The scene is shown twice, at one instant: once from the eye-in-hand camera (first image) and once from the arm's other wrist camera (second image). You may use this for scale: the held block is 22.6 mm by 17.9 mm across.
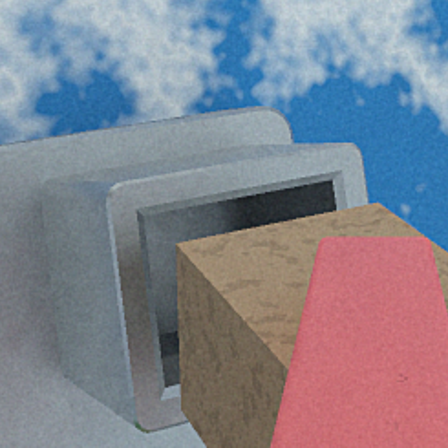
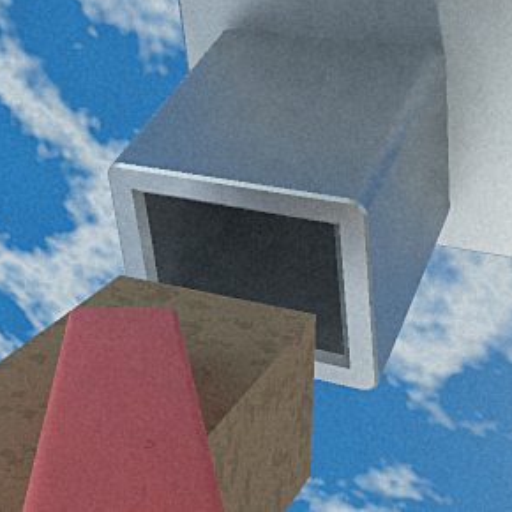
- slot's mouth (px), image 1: [255, 279]
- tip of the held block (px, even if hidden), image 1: [278, 299]
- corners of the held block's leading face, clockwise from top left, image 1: [182, 247], [366, 209], [366, 347], [186, 394]
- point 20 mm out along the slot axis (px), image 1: [326, 296]
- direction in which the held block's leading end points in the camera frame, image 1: [-0.47, -0.16, 0.87]
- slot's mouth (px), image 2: [240, 278]
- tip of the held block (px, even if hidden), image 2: [216, 368]
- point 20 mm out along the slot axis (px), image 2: [170, 393]
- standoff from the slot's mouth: 15 mm
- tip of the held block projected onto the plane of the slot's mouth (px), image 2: [265, 282]
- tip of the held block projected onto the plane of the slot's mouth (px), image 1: [229, 286]

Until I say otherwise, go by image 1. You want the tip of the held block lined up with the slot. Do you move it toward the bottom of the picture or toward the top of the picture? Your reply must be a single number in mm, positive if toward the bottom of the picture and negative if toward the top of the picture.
-1

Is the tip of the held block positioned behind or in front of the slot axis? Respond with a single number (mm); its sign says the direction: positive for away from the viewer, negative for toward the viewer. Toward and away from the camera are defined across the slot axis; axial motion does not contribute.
-3

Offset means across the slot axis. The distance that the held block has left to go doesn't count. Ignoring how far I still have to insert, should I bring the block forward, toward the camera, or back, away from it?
I should bring it back.

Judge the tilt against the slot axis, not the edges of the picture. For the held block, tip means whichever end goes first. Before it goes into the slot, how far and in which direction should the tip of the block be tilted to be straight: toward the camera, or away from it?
8° away from the camera

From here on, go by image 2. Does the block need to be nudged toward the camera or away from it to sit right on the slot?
Away from it

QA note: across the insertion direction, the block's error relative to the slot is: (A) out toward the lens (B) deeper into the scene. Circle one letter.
A
